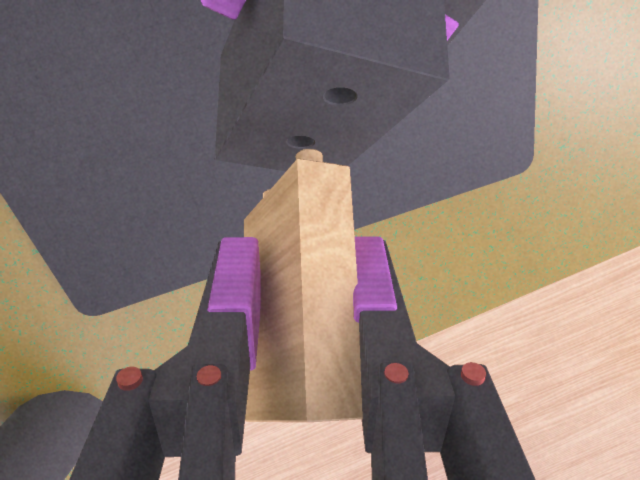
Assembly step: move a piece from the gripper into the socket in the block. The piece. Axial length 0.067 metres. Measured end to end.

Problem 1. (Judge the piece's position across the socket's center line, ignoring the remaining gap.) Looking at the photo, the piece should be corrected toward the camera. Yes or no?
Yes
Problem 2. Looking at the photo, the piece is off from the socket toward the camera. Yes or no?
No
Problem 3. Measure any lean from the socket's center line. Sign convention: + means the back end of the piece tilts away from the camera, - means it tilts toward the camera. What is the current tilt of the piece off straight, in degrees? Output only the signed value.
-2
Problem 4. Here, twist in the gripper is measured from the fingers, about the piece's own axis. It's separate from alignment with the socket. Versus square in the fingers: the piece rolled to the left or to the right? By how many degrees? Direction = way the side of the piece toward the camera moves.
22° right
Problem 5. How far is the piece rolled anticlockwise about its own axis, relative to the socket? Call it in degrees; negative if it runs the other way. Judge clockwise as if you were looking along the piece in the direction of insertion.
-1
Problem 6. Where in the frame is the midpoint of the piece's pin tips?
(290, 174)
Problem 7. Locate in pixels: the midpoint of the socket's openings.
(318, 121)
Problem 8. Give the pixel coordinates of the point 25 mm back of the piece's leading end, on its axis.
(292, 258)
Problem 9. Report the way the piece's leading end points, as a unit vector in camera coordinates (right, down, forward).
[-0.05, -0.95, 0.30]
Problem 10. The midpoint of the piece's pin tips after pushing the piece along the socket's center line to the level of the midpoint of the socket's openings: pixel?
(290, 142)
